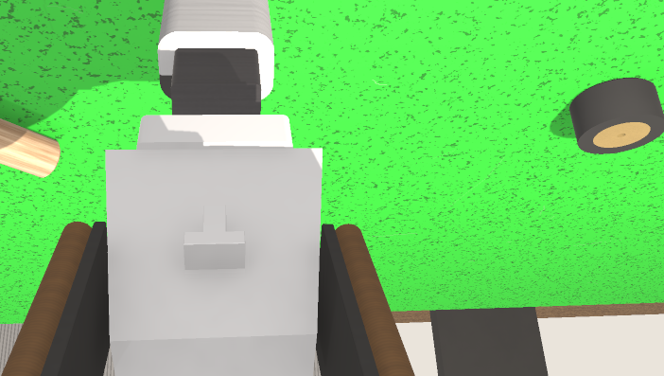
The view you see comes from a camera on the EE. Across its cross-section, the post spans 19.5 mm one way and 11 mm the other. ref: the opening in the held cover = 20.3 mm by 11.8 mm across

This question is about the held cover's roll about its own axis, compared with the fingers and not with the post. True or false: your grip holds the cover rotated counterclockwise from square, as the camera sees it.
True
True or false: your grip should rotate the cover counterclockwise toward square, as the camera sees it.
False
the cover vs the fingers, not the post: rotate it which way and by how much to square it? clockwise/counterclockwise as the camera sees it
clockwise, 2°
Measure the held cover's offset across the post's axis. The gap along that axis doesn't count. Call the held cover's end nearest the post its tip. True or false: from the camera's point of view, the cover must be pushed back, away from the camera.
True
